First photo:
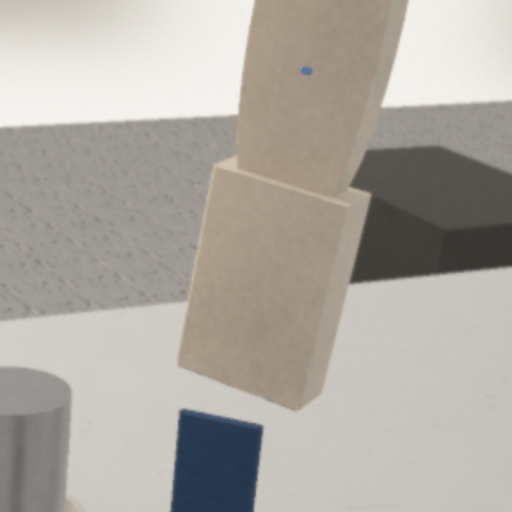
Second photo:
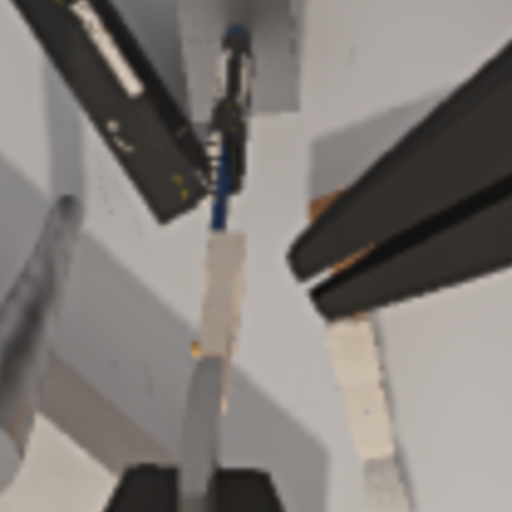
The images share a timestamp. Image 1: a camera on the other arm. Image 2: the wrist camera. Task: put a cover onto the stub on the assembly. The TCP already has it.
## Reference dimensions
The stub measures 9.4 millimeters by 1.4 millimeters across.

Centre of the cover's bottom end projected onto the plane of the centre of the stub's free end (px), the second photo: [227, 256]

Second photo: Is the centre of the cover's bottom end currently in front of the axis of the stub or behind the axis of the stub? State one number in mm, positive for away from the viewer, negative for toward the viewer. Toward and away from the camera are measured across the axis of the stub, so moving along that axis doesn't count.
-3.7

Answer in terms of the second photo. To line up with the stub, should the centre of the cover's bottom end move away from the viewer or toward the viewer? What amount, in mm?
3.7 mm away

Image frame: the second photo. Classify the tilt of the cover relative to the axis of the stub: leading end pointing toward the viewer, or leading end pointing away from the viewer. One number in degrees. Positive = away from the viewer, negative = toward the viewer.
6

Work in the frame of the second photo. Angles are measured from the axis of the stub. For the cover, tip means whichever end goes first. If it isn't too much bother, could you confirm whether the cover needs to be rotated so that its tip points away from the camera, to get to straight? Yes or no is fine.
No
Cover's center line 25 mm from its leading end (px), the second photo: [219, 320]
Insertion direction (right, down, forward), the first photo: [-0.04, 0.90, 0.43]

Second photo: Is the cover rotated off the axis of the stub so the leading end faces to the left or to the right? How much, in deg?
1° right

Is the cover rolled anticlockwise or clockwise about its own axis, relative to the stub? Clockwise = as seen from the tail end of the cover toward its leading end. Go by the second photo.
Clockwise

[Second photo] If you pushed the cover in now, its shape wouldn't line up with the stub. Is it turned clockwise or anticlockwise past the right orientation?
It's turned clockwise past it.
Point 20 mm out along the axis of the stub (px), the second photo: [207, 323]
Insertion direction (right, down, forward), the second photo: [0.00, -0.36, 0.93]
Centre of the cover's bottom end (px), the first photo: [247, 380]
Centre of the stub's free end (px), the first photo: [220, 418]

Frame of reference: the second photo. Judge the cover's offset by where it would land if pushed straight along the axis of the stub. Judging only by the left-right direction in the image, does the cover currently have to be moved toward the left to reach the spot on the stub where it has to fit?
Yes

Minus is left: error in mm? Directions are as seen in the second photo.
2.2 mm
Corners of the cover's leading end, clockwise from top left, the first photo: [173, 366], [201, 349], [322, 394], [297, 413]
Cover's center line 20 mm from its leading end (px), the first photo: [288, 193]
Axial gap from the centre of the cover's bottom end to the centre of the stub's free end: 6.2 mm
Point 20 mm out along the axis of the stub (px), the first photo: [239, 238]
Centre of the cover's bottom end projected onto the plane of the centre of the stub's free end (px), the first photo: [241, 435]
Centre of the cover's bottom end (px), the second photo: [226, 270]
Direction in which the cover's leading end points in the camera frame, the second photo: [0.00, -0.26, 0.97]
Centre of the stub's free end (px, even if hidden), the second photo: [213, 273]

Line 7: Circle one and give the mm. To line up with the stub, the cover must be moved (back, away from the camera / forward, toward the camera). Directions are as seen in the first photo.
Back, away from the camera, 3.6 mm

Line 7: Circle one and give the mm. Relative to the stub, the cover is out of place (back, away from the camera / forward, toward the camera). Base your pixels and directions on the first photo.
Forward, toward the camera, 3.6 mm
